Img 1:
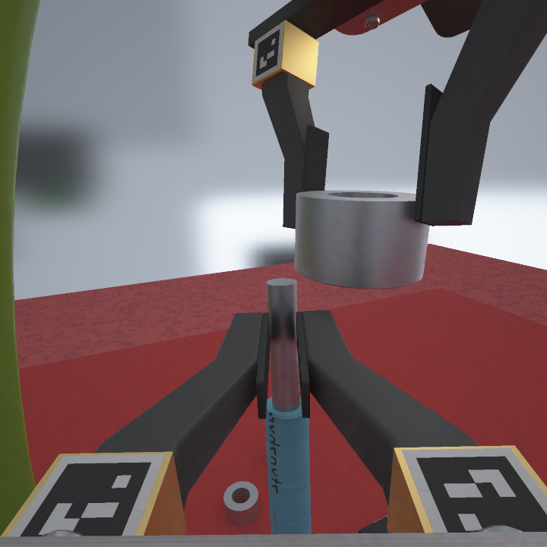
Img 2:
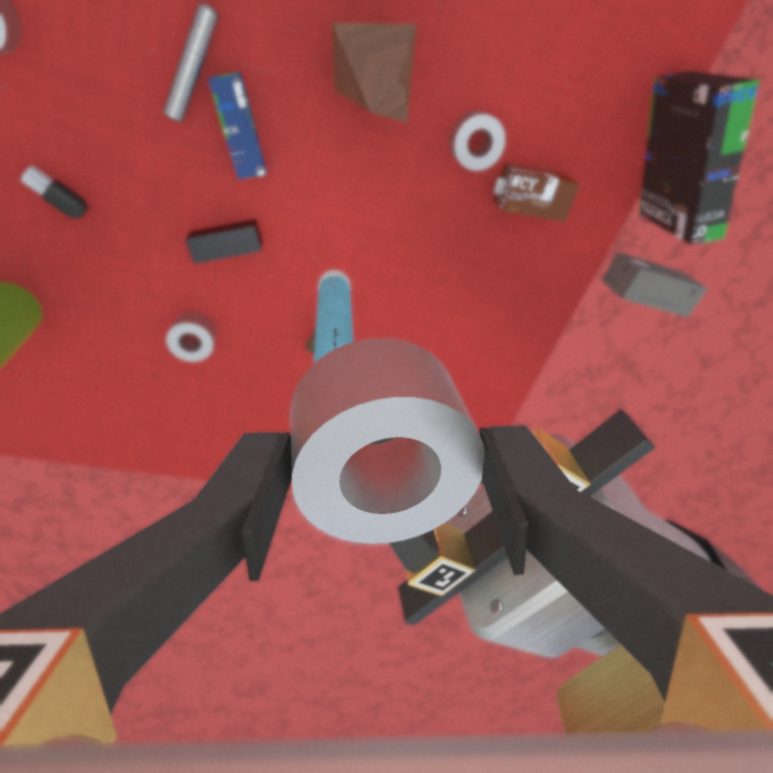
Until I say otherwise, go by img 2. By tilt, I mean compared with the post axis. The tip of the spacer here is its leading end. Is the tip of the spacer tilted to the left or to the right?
The tip is tilted to the left.
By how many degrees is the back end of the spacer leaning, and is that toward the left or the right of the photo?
5°, toward the right.
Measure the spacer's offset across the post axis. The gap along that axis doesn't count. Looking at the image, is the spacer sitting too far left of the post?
No
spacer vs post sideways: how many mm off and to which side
10.2 mm, right
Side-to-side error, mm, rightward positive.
10.2 mm
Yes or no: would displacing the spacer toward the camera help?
No
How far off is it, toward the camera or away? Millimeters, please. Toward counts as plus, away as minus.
+21.0 mm
